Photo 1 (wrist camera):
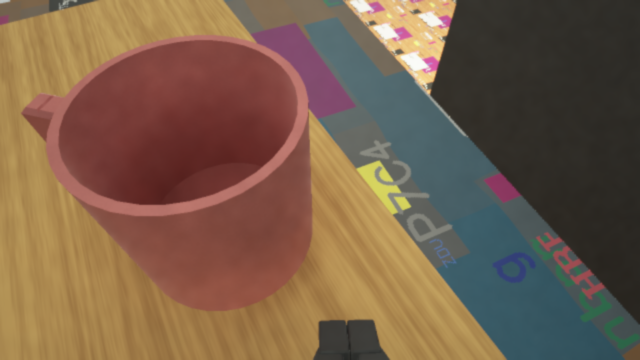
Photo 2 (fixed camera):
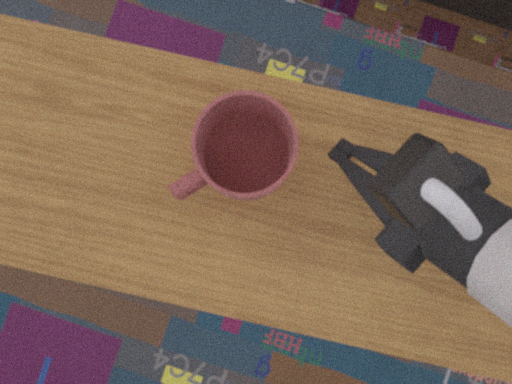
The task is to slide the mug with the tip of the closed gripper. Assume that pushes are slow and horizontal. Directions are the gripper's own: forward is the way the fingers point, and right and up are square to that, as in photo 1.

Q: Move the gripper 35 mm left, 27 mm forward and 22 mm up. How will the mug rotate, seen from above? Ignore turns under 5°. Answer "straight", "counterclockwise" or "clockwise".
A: straight
